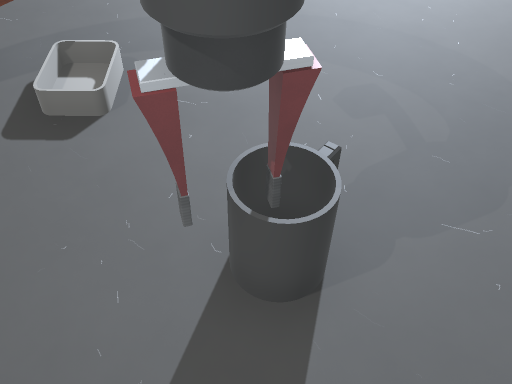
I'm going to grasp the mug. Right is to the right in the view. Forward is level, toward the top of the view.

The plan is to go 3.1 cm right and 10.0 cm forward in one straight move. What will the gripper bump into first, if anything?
The mug
